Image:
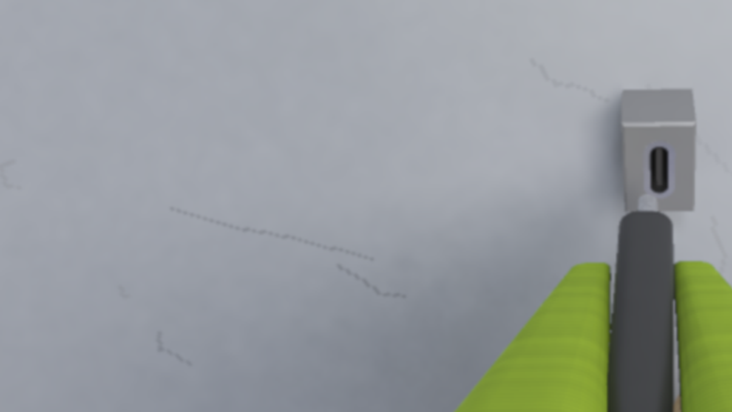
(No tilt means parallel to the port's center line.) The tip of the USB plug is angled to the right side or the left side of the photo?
It is angled to the right side.
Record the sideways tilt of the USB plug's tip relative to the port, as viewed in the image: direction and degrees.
Right, 2.5°
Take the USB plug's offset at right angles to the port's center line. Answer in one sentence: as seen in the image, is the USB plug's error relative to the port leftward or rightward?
Its error is leftward.
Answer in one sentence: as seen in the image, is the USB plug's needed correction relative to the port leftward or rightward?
Its needed correction is rightward.
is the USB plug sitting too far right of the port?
no
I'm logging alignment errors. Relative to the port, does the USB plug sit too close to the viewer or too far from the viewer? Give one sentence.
It sits too far from the viewer.
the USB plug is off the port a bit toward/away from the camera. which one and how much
away, 2.0 mm
